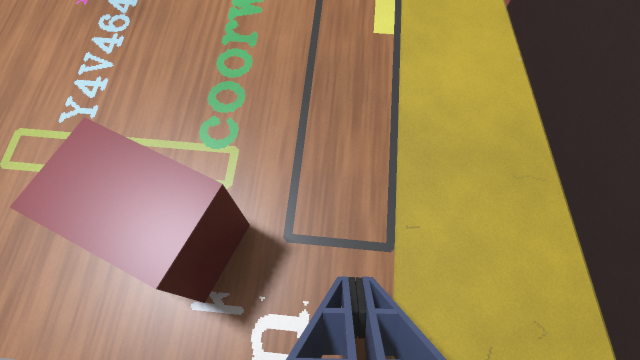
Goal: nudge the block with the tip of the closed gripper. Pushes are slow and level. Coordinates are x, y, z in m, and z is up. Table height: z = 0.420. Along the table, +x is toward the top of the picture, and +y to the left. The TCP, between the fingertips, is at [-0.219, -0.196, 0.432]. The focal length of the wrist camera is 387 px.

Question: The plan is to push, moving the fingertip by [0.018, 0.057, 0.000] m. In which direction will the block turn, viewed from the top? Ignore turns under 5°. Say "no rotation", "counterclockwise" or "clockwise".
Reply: no rotation

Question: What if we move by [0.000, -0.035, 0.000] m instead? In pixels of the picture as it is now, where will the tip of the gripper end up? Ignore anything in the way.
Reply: [454, 289]

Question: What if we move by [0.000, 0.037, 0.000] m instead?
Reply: [248, 289]

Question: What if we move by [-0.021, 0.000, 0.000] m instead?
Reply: [356, 355]
